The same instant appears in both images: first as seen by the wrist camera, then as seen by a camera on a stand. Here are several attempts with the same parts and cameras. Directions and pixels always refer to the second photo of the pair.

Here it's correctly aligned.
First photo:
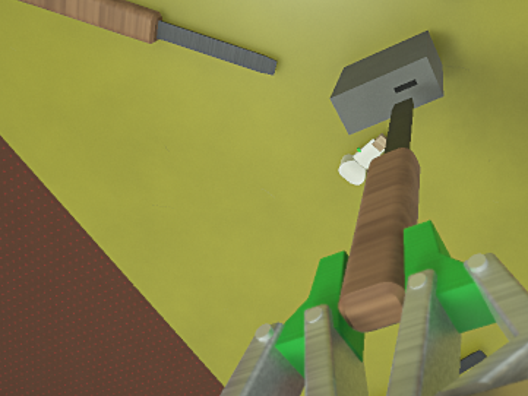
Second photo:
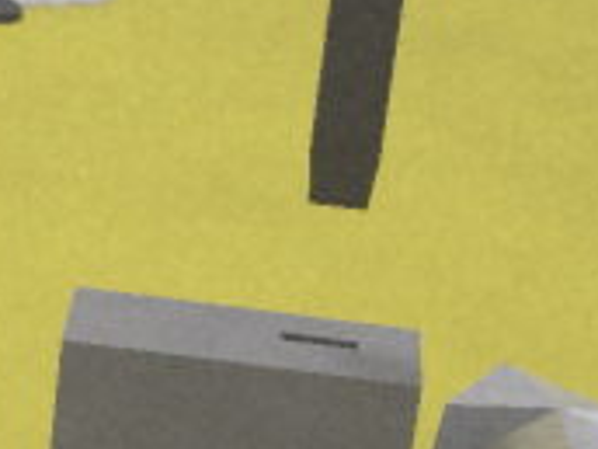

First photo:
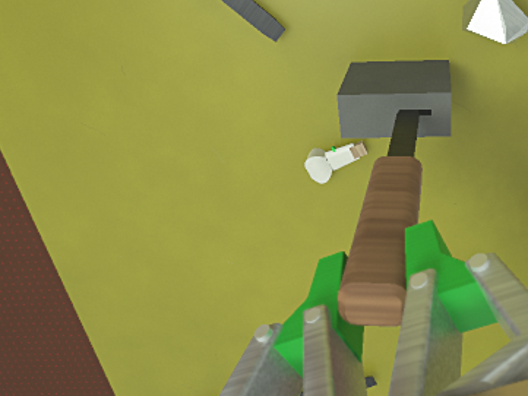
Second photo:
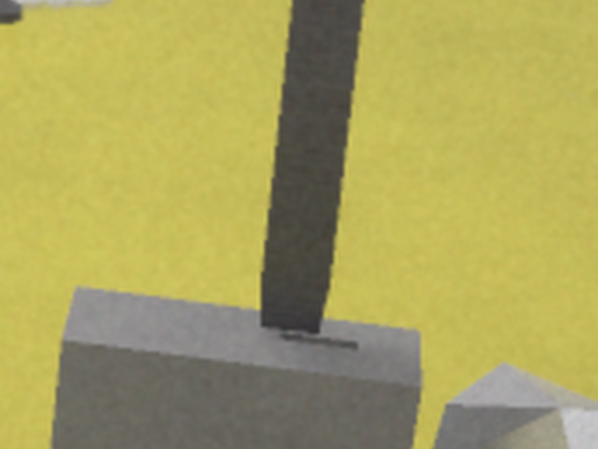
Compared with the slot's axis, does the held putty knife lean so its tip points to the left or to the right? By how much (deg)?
1° right
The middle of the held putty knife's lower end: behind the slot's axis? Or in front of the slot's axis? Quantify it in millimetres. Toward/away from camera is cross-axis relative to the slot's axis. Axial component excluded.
1.4 mm behind
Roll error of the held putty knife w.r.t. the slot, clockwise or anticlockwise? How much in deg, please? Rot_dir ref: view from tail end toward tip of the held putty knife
2° clockwise
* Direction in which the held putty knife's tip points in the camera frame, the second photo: [-0.08, 0.94, 0.32]

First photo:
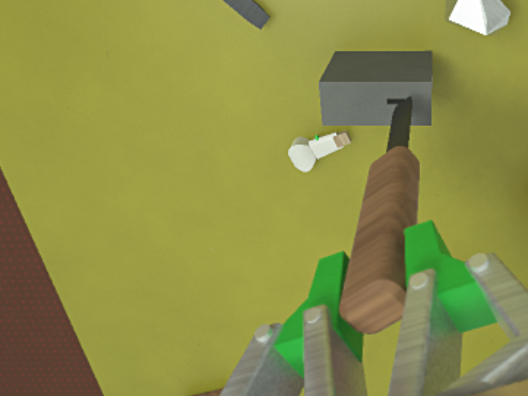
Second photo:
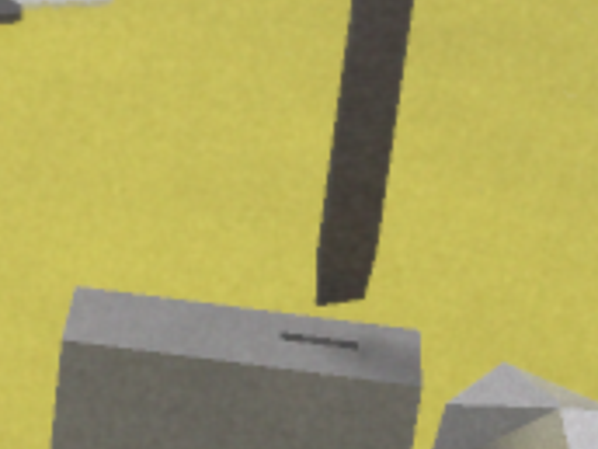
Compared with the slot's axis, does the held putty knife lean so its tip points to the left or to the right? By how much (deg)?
0°
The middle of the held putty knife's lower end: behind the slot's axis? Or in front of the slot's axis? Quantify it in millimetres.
2.2 mm behind
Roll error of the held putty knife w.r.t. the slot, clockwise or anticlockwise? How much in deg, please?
38° anticlockwise
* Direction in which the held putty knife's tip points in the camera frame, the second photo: [-0.10, 0.93, 0.36]

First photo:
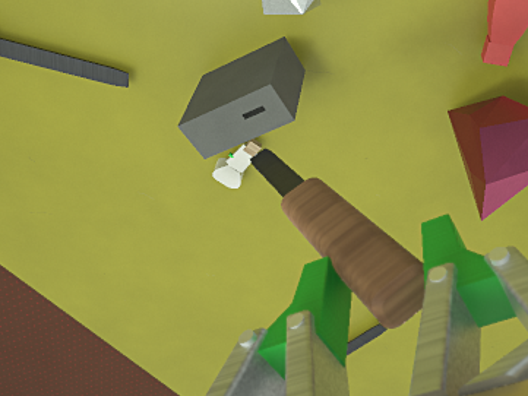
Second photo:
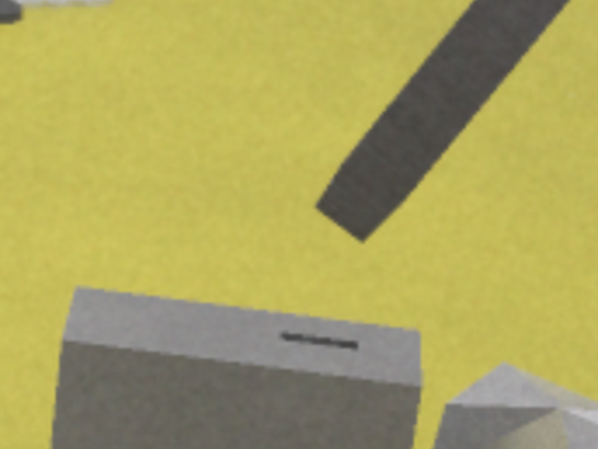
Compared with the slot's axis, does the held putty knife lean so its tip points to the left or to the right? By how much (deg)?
31° left
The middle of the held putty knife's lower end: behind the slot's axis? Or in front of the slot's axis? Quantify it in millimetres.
9.9 mm in front
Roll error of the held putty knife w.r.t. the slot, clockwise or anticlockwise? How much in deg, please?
0°
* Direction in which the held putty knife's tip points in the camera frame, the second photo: [-0.60, 0.76, 0.25]
